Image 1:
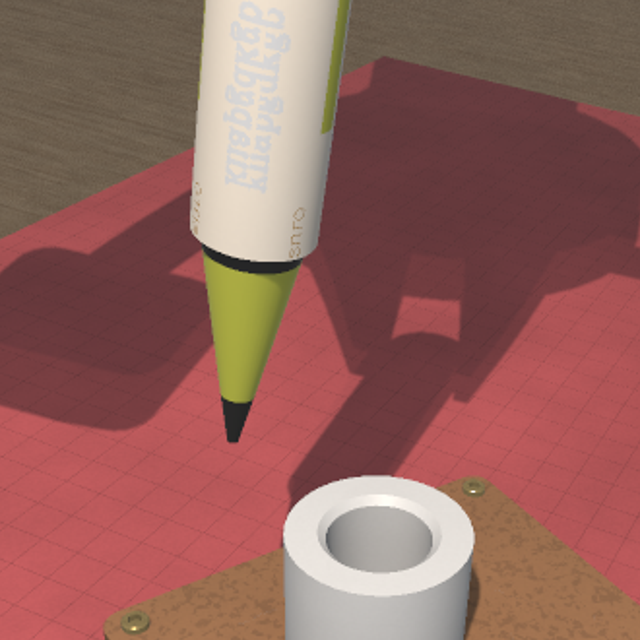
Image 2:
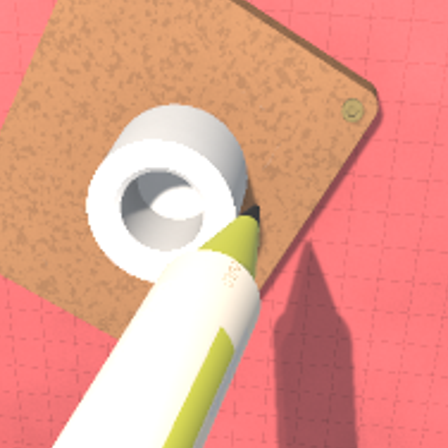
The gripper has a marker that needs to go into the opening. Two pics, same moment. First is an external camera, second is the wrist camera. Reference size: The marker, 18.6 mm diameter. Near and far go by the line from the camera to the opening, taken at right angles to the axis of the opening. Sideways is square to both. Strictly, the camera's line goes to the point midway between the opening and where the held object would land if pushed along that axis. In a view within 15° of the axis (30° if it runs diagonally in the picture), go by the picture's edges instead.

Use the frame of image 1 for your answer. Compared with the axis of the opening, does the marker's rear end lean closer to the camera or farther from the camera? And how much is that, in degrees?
1° closer
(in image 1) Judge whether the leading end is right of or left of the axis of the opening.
Left
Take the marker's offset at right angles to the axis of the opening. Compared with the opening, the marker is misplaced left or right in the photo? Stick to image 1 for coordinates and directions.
Left
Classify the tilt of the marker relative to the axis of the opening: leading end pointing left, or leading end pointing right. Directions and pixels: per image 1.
Left
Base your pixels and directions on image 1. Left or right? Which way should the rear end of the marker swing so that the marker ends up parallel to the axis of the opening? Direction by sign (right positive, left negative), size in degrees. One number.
-7
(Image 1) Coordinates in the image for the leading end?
x=232, y=440
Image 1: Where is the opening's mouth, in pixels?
x=379, y=532
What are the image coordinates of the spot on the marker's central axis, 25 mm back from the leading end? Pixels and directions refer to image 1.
x=246, y=310
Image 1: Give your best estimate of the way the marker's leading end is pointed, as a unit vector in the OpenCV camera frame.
[-0.22, 0.78, 0.58]
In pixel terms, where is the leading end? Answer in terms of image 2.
x=255, y=208
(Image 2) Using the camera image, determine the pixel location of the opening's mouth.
x=160, y=214
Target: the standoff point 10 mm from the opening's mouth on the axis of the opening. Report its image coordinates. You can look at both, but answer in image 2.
x=152, y=232
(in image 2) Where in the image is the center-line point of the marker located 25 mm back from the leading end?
x=226, y=264
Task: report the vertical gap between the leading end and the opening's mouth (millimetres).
17.8
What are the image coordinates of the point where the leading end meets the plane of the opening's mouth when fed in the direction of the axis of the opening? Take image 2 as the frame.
x=263, y=177
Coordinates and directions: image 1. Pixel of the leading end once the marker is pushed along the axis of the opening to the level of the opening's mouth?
x=236, y=523
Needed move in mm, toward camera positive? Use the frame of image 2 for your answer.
-17.0 mm
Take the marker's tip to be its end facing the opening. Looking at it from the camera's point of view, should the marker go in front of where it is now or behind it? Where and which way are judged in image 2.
behind
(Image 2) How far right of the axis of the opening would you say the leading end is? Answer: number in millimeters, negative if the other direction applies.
18.6
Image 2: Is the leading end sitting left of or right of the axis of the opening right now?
Right
